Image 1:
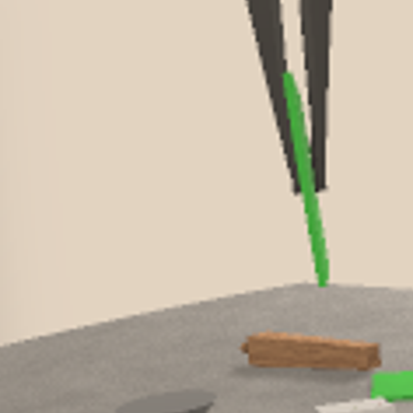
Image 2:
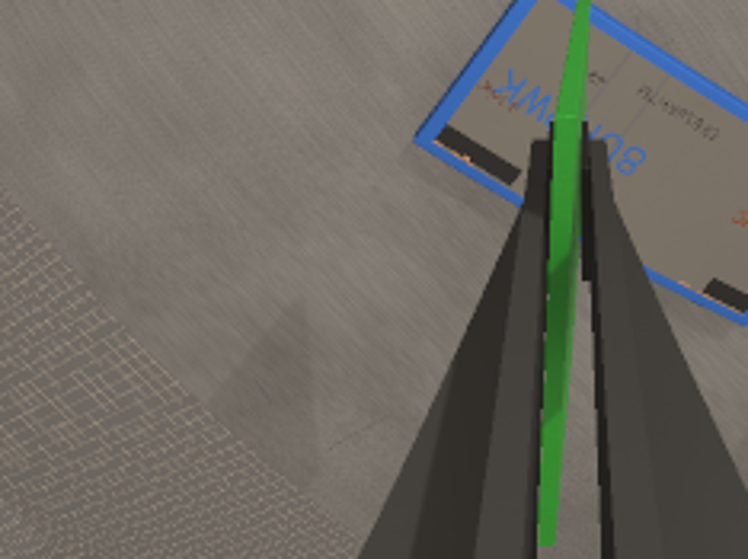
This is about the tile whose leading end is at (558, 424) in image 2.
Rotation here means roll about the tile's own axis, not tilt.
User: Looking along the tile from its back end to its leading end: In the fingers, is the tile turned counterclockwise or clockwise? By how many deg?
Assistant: 3° clockwise
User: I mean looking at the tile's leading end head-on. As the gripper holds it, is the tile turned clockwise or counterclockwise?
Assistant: counterclockwise
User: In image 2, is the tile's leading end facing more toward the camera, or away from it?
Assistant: away
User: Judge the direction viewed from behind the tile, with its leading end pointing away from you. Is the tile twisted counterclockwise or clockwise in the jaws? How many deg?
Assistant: 3° clockwise
